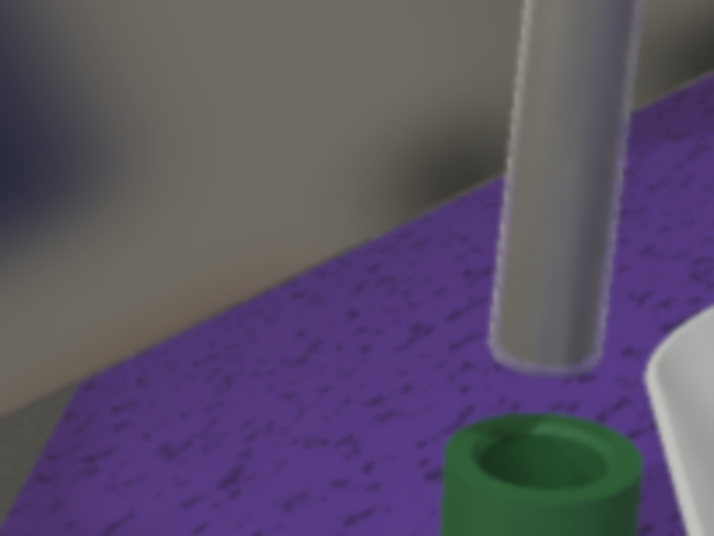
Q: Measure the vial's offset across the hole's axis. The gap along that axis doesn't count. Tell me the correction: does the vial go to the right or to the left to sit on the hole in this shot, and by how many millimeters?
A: To the right, 0.6 millimeters

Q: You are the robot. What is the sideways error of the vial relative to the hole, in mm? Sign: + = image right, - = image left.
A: -0.6 mm

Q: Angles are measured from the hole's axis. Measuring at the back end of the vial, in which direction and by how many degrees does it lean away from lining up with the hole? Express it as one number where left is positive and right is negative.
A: -3°

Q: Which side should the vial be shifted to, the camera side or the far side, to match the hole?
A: The camera side, 3.5 mm.

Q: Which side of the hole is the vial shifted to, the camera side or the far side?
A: The far side, 3.5 mm.
